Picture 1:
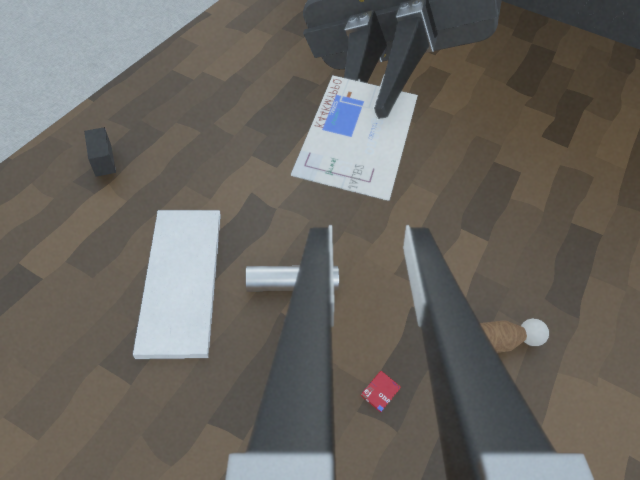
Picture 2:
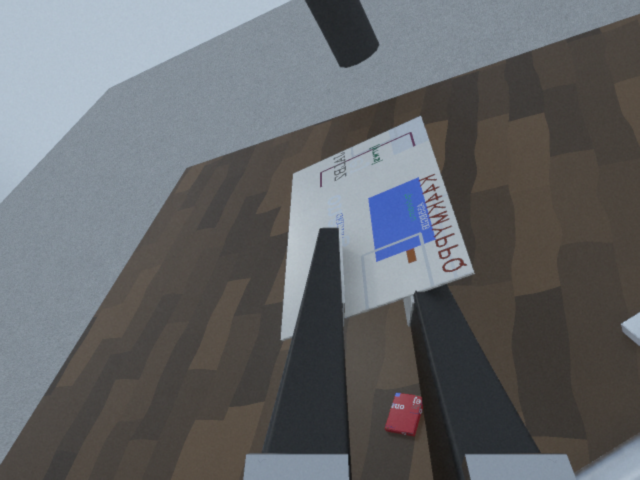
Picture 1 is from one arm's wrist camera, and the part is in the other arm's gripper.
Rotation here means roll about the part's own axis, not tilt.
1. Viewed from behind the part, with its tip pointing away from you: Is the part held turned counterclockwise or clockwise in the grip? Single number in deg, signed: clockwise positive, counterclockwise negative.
-27
